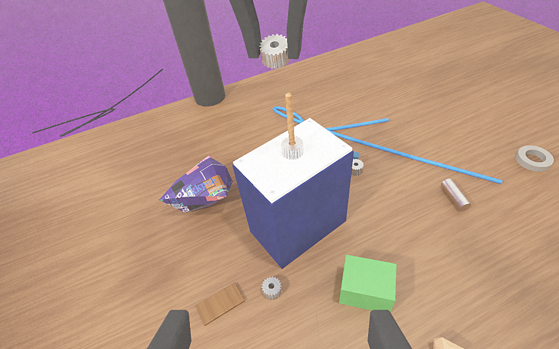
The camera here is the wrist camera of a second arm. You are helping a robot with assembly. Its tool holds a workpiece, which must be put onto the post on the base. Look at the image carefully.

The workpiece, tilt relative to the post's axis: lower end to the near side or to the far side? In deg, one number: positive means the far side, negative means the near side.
+12.7
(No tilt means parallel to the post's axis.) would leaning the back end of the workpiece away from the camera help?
yes
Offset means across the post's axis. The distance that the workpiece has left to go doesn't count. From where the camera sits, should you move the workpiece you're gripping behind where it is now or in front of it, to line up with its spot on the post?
Behind
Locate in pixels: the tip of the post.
(288, 93)
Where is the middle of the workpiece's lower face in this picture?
(276, 58)
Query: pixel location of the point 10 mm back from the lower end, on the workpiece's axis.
(274, 46)
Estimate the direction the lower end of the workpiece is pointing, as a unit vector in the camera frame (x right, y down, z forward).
[0.11, 0.48, 0.87]
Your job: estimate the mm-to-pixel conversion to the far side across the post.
0.7
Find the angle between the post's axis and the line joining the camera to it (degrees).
55.4
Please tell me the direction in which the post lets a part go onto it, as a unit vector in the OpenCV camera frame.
[0.08, 0.67, 0.74]
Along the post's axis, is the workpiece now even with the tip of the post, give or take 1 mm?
No
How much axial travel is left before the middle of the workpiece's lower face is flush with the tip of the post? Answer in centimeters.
3.65 cm
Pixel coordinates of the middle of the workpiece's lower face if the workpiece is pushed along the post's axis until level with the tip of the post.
(280, 102)
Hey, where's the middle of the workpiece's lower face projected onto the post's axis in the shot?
(285, 49)
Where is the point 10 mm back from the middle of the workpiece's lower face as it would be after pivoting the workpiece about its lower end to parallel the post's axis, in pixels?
(275, 44)
